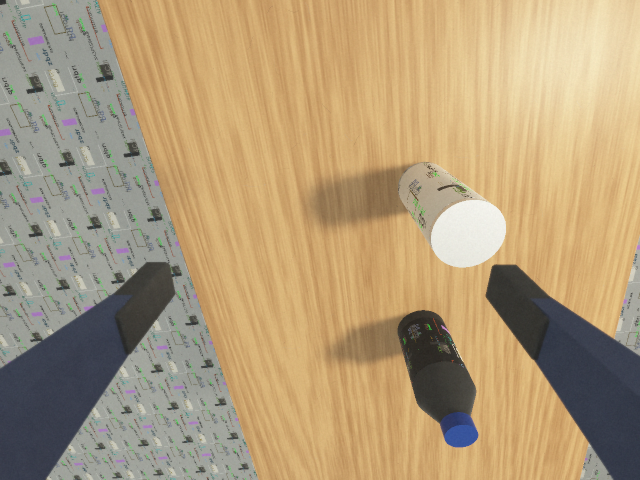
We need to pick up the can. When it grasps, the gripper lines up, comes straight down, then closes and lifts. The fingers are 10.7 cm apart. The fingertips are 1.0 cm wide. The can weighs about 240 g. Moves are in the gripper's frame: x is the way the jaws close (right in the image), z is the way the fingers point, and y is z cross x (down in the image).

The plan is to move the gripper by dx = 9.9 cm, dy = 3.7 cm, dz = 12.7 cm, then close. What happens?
The fingers miss it, and close on air.

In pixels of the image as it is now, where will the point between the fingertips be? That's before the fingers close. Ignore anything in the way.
(468, 235)
